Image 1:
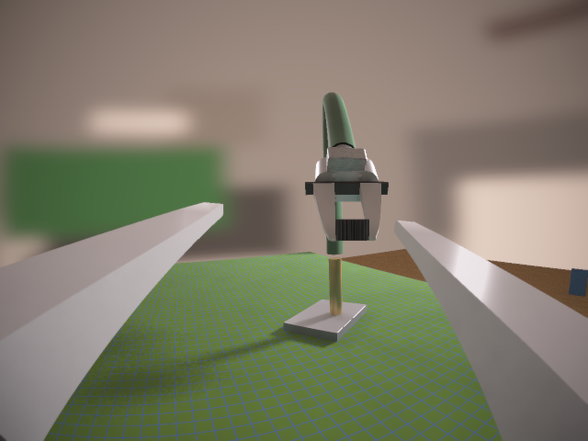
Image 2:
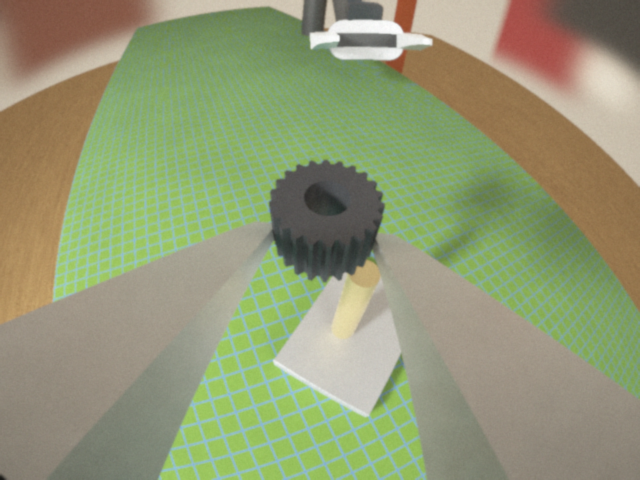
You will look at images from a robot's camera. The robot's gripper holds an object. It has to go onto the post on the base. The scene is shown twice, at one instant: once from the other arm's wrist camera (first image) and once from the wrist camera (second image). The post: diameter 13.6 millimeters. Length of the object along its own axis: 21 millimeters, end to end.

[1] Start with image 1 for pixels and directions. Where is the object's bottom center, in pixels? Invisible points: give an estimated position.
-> (352, 240)

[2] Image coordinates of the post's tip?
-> (335, 258)

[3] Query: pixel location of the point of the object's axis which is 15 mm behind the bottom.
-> (352, 225)

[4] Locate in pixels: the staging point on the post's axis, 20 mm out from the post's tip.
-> (334, 239)

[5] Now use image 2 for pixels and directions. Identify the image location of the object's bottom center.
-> (323, 238)

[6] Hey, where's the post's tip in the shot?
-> (364, 273)

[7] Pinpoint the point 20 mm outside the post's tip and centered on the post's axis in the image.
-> (375, 243)

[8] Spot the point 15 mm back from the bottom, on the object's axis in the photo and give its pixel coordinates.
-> (326, 211)

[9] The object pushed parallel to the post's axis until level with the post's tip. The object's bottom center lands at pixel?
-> (319, 266)

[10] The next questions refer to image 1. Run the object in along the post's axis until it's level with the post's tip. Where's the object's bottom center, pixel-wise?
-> (352, 257)

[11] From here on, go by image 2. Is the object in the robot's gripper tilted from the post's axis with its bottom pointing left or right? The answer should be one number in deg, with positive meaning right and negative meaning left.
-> 1

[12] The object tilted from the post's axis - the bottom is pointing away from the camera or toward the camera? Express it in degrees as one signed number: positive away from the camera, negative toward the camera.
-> 4

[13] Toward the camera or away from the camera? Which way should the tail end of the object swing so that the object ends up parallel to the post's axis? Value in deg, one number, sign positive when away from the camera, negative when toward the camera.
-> 4
